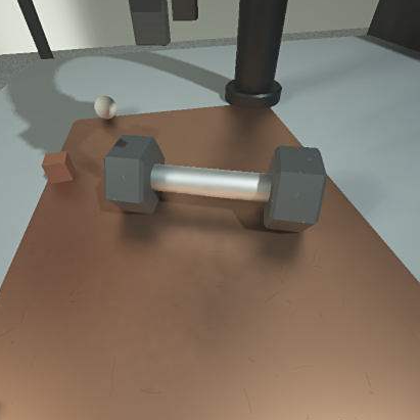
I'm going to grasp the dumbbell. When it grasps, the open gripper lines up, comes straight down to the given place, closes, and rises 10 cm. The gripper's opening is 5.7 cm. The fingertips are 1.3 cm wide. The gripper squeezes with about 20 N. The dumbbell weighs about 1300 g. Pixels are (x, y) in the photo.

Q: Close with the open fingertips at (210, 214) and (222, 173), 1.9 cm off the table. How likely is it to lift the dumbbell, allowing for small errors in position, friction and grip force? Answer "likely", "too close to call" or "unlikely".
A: likely
